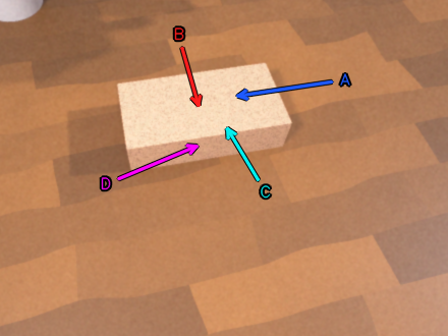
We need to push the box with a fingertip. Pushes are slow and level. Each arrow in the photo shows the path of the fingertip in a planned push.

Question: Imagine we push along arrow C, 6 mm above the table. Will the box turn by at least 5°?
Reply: Yes.
